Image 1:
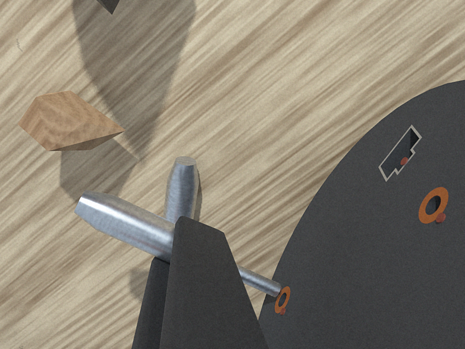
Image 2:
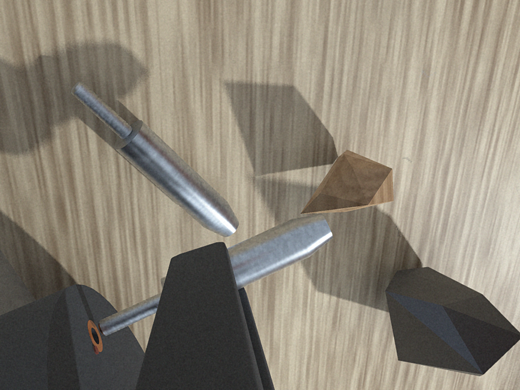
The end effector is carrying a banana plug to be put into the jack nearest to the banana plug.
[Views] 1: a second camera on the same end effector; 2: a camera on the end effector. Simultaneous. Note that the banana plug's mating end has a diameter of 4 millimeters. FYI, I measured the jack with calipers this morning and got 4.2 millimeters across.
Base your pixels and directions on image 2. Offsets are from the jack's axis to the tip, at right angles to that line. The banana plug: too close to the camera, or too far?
Too far
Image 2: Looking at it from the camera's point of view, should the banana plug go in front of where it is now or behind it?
front
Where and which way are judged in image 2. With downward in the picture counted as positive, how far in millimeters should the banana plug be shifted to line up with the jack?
+0.9 mm
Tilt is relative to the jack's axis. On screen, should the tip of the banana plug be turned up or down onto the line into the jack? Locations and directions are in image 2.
up
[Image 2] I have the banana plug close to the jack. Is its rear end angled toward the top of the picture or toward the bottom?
Top
